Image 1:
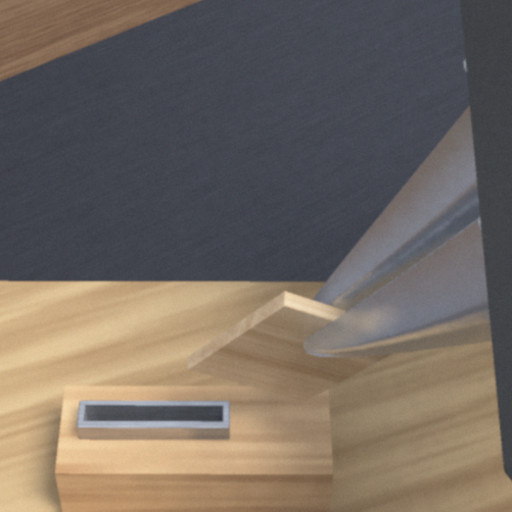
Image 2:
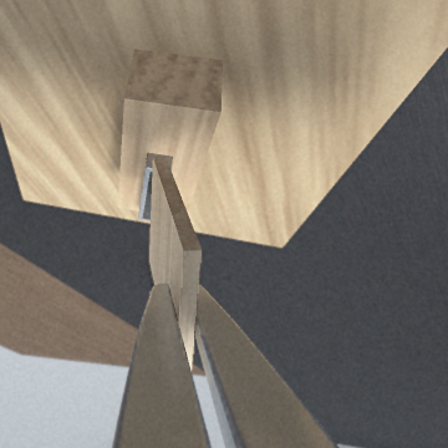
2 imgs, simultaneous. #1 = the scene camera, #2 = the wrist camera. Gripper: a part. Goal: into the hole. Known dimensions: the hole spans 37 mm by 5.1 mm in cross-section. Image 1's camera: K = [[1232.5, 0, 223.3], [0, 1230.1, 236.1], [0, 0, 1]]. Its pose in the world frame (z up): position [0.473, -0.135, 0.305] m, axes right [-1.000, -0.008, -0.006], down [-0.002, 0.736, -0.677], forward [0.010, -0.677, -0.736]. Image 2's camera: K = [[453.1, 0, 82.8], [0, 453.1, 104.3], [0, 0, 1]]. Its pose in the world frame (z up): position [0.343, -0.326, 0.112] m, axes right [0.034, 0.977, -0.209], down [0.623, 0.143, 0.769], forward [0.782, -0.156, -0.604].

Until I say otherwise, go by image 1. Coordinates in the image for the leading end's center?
[248, 379]
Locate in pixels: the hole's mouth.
[153, 413]
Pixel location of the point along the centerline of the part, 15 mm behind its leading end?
[281, 359]
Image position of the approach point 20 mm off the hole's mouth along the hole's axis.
[149, 368]
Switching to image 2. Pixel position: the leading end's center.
[156, 210]
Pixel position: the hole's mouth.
[152, 198]
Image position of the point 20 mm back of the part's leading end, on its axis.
[168, 252]
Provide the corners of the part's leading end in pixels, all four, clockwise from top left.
[152, 156], [165, 156], [160, 259], [149, 259]
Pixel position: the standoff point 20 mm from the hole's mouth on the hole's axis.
[146, 250]
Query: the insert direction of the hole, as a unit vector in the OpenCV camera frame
[0.21, -0.77, 0.60]
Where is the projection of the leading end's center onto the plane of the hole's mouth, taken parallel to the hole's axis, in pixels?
[162, 163]
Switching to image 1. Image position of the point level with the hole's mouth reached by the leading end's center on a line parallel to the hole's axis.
[247, 416]
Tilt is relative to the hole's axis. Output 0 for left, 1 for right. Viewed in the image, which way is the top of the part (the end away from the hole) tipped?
1
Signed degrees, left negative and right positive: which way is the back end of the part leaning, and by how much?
+32°
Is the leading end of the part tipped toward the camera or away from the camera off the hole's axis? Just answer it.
away
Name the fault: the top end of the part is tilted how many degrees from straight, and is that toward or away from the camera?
15 degrees toward the camera
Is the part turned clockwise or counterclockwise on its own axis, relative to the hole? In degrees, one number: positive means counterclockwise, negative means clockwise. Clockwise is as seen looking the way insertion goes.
3
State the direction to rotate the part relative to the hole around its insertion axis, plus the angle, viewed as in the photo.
clockwise, 3°
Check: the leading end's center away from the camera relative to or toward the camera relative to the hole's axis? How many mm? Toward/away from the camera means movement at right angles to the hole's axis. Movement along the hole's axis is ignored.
2.2 mm toward
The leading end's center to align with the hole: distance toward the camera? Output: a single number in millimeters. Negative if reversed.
-2.2
